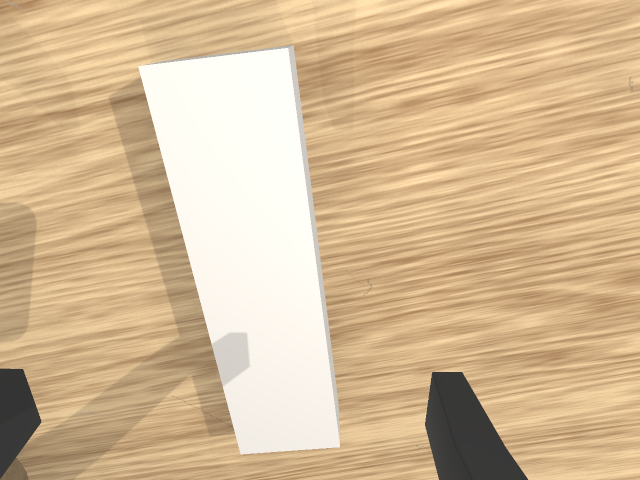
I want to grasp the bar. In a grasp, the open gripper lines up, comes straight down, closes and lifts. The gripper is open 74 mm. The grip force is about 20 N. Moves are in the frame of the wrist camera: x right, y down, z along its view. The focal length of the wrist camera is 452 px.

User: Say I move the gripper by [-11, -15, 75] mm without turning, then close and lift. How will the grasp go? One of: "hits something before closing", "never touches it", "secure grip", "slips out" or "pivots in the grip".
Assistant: secure grip

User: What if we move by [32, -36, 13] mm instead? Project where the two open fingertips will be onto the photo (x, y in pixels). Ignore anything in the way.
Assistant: [219, 207] and [564, 209]

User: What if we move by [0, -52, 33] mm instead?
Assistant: [113, 151] and [397, 152]

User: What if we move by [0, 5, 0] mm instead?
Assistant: [32, 422] and [428, 425]
